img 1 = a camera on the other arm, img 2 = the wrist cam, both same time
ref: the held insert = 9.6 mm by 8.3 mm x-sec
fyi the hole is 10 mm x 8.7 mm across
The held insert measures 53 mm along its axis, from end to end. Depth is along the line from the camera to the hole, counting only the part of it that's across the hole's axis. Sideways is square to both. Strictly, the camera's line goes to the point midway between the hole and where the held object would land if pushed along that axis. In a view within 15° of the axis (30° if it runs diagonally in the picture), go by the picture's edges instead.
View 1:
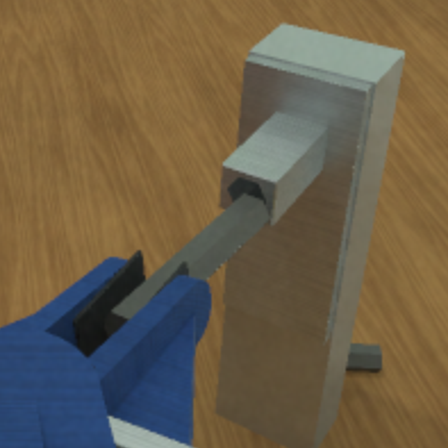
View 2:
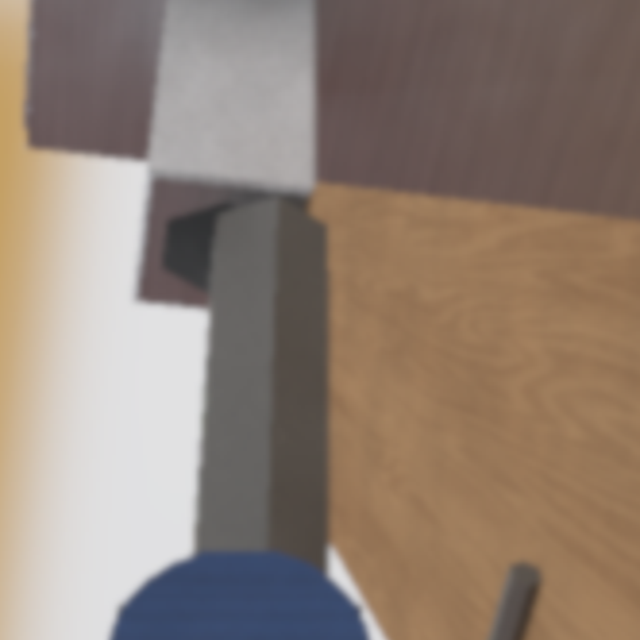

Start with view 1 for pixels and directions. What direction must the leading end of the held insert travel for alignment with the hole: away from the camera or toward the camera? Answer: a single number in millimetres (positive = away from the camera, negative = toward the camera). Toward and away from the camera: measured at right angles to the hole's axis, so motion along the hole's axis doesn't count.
-2
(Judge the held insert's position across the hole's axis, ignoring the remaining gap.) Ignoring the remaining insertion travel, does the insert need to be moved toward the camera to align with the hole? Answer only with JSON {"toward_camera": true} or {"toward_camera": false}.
{"toward_camera": true}
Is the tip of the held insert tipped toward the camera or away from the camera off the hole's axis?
Toward
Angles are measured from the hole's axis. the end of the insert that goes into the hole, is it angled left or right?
right
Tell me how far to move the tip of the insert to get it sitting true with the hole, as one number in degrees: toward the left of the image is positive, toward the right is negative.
2.9°
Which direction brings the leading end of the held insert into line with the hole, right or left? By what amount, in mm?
Left, 3 mm
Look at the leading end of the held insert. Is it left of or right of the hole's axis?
Right
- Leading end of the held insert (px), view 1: [251, 211]
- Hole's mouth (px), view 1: [246, 195]
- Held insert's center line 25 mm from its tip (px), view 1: [194, 264]
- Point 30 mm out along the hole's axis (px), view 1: [183, 261]
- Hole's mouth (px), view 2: [219, 250]
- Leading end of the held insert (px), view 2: [269, 241]
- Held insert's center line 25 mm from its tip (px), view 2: [260, 515]
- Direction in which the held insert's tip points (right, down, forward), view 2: [0.04, -0.70, 0.71]
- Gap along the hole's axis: 0 mm
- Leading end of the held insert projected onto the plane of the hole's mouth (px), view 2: [269, 238]
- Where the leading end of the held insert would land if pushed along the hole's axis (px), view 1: [252, 210]
